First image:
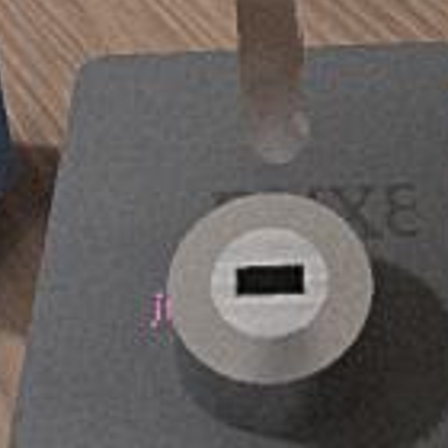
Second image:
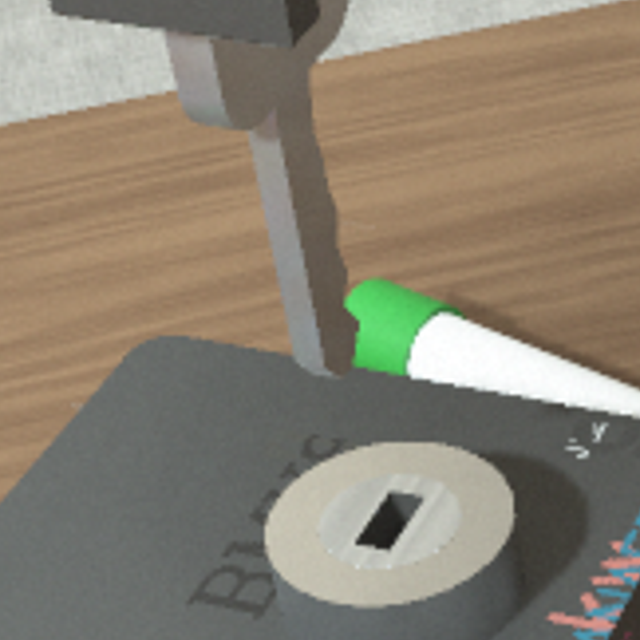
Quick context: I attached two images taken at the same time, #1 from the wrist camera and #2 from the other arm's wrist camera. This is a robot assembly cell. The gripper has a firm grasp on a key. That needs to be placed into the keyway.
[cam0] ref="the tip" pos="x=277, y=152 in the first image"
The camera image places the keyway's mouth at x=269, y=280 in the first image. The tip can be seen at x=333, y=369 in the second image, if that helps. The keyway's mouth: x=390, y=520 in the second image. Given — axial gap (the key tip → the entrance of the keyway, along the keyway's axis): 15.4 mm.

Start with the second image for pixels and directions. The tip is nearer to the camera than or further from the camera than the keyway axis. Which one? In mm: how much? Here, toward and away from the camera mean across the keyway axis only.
Further, 3.1 mm
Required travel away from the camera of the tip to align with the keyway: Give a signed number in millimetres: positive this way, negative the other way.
-3.1
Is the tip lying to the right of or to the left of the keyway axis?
Left
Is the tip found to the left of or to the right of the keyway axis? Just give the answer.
Left
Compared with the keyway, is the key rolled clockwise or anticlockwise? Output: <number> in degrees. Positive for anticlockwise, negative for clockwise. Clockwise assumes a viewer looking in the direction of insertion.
0
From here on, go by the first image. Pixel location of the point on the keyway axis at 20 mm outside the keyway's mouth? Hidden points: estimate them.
x=263, y=150
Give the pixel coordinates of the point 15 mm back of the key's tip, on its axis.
x=273, y=46
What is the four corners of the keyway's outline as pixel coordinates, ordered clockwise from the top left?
x=235, y=267, x=303, y=264, x=305, y=294, x=234, y=297
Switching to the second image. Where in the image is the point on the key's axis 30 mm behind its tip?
x=274, y=69
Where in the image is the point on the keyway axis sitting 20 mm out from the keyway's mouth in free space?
x=357, y=343
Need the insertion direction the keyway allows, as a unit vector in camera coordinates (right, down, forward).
[0.04, 0.77, 0.64]
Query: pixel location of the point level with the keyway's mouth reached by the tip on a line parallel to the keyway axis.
x=359, y=503
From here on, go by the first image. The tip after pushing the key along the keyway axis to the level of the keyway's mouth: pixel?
x=281, y=249
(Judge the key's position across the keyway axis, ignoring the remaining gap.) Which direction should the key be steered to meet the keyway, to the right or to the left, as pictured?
It should be steered to the left.
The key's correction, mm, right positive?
-1.4 mm
